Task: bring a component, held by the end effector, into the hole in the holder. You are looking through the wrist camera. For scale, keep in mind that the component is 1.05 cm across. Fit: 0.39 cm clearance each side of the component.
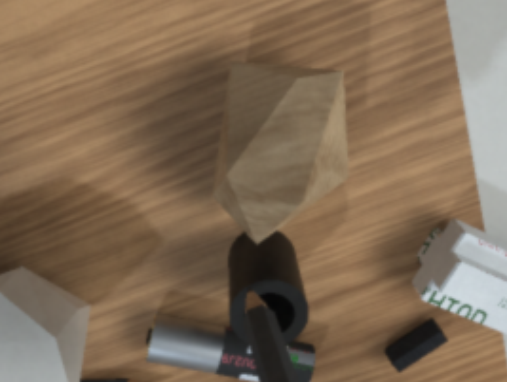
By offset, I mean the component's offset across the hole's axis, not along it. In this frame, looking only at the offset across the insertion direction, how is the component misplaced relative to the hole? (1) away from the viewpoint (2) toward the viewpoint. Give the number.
2
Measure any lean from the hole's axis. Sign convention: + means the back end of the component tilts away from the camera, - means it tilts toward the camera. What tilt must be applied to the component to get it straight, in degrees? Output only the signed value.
-4
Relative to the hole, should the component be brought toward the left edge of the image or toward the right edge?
It should be brought toward the right edge.
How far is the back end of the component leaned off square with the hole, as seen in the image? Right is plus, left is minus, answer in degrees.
7°
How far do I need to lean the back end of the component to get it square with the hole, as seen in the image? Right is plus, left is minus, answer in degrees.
-7°
